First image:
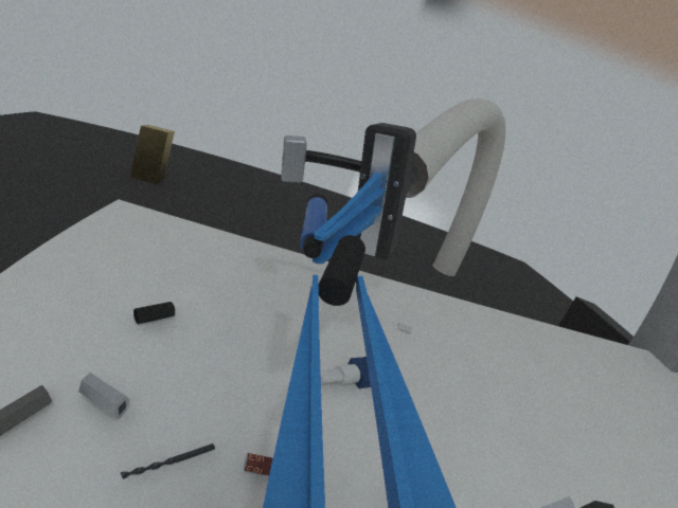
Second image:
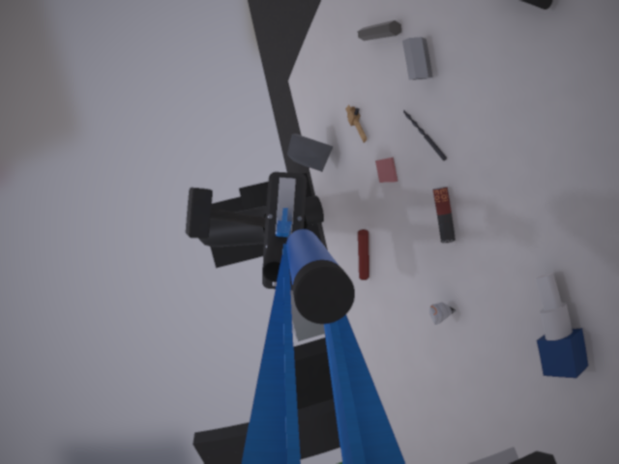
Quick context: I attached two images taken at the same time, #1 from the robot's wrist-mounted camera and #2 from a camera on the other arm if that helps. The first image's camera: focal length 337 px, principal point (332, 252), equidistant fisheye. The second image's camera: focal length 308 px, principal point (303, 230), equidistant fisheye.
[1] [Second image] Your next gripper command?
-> Swing the held pen cap's back end 4.0° left and 13.5° toward the bottom of the picture, pivoting on its leading end. Move the held pen cap 15 mm right and 22 mm toward the top of the picture. Then push it straight on.
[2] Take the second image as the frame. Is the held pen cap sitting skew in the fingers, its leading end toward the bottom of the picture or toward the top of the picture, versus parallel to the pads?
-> down
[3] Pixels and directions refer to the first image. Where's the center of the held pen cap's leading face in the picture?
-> (351, 247)
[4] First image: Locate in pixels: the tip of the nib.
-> (311, 255)
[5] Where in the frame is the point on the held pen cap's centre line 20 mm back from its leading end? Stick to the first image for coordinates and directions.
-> (344, 266)
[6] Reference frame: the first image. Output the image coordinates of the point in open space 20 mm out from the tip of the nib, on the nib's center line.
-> (309, 272)
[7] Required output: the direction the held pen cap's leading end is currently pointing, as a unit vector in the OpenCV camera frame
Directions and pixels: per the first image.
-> [0.24, -0.50, 0.83]
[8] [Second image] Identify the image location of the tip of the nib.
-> (300, 240)
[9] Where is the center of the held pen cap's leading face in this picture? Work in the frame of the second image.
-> (274, 271)
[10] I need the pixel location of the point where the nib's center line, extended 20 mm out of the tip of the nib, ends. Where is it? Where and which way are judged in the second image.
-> (298, 235)
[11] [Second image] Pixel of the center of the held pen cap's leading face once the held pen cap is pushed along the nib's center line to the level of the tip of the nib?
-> (274, 277)
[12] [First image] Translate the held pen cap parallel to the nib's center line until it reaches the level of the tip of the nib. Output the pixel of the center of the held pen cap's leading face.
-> (350, 237)
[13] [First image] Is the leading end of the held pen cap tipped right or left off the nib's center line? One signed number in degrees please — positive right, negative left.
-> 13.9
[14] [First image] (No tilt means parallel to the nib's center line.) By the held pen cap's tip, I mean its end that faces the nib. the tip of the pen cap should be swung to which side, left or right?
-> left
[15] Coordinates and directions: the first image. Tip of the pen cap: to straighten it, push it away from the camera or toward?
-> Away
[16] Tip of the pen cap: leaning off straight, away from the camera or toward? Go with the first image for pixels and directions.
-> Toward
